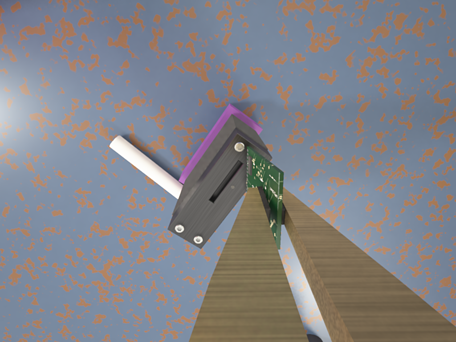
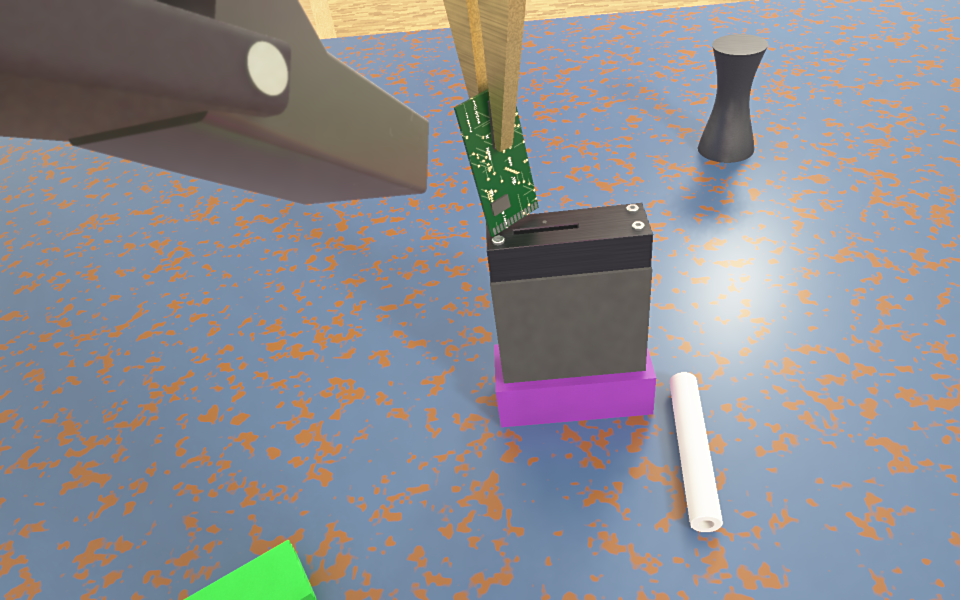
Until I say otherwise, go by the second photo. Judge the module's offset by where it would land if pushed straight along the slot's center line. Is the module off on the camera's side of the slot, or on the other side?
the other side

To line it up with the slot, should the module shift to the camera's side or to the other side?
the camera's side

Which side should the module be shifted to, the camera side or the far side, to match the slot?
The camera side, 5 mm.

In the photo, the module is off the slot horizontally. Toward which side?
The left side

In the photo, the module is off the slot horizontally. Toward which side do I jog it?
The right side

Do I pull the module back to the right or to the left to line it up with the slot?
right

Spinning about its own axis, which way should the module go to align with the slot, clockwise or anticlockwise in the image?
It should go clockwise.

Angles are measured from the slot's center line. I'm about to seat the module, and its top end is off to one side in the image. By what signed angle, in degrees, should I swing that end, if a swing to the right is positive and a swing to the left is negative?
7°

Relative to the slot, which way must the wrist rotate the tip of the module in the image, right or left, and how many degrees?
Left, 7 degrees
